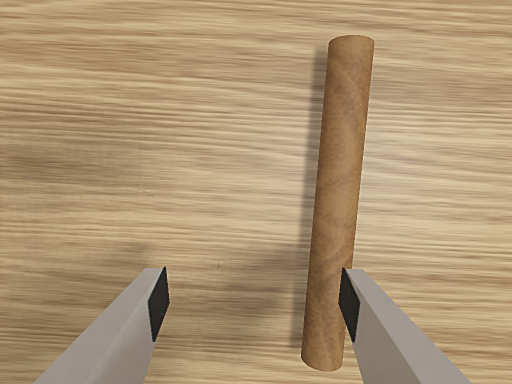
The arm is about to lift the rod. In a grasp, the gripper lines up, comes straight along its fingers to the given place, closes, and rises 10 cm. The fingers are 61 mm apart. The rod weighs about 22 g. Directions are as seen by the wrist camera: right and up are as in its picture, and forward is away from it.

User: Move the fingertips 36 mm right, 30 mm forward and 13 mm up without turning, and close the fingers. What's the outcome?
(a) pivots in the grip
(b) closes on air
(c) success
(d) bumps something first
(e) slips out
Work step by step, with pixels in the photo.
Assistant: Open fingertips: [266, 236] and [401, 236]
Their height above the table: 6 mm
Way in: clear.
The fingers overlap it by 15 mm from their tips.
Width at the pads: 18 mm
Once gripped, the pads press on it head-on.
Weight: about 22 g
Center of mass: [335, 207]
The pads can hold that.
Answer: c

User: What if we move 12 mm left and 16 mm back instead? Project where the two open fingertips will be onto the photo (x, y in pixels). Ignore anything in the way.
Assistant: [115, 300] and [316, 301]
